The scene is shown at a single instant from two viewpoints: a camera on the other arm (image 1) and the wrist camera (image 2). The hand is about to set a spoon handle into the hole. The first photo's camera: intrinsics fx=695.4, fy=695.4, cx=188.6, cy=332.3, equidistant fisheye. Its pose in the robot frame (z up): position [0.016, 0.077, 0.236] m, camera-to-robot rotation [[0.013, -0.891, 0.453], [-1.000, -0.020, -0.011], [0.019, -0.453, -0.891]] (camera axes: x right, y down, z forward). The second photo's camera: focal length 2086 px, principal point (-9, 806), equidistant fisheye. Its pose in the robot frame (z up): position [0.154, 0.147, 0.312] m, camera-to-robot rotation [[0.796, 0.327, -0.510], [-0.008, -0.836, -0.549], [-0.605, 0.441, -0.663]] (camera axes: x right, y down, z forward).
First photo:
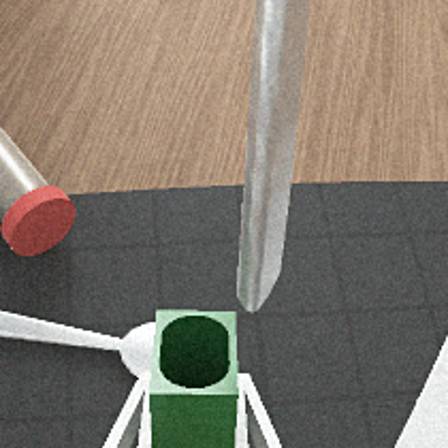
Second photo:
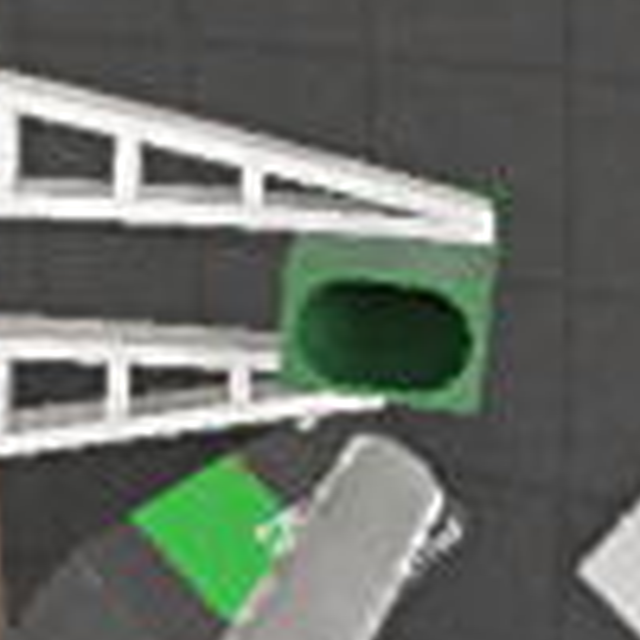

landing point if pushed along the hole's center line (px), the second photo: (408, 432)
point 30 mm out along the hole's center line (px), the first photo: (196, 191)
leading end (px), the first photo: (257, 299)
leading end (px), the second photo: (402, 461)
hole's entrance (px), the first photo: (194, 349)
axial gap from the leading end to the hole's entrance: 8.1 mm
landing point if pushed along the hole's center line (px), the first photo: (254, 336)
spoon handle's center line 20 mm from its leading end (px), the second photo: (357, 539)

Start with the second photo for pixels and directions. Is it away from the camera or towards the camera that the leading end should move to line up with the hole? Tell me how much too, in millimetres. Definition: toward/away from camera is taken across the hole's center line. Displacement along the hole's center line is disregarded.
9.5 mm towards

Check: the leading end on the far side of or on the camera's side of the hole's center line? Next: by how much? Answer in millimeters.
9.5 mm to the far side
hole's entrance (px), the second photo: (382, 336)

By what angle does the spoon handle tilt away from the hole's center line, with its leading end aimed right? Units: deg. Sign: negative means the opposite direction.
7

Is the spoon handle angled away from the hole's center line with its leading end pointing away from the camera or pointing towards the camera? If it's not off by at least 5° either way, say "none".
none
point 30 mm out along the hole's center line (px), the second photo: (352, 442)

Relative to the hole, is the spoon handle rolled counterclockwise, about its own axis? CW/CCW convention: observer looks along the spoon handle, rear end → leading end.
no

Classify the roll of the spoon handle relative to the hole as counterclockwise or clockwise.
clockwise

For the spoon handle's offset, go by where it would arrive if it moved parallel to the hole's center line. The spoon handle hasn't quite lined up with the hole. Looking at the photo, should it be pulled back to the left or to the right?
It should be pulled back to the left.

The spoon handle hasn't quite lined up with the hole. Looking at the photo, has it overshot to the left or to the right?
It has overshot to the right.
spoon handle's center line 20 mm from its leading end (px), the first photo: (266, 201)

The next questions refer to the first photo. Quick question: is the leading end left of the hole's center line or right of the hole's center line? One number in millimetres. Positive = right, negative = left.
9.9

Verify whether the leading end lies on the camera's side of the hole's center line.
no

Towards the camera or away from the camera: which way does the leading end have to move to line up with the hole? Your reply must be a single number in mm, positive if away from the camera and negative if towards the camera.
-4.1

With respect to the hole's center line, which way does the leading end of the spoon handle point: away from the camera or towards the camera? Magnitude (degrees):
7° away

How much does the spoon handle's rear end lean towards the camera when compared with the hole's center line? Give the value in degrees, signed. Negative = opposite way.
7
